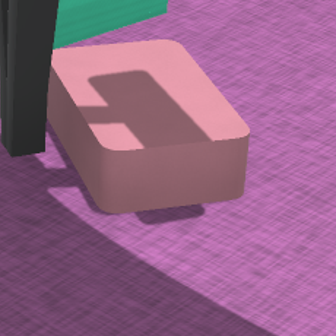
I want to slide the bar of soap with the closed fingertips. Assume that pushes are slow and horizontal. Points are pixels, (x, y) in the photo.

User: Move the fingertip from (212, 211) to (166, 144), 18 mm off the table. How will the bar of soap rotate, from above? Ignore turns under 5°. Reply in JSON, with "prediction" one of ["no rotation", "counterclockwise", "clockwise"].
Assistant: {"prediction": "no rotation"}
